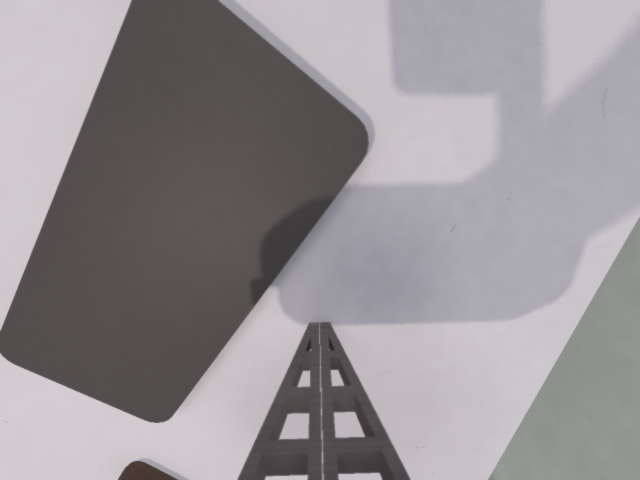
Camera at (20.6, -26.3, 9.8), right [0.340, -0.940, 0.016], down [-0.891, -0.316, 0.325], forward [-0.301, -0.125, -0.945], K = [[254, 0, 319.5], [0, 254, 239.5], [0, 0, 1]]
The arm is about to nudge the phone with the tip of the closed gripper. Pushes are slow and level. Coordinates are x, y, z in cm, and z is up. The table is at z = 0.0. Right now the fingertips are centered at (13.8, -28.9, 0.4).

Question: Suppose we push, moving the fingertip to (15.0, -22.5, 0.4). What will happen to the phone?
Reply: It slides along with almost no turn.

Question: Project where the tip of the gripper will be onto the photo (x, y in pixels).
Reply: (176, 259)

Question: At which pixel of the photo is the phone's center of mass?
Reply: (167, 255)
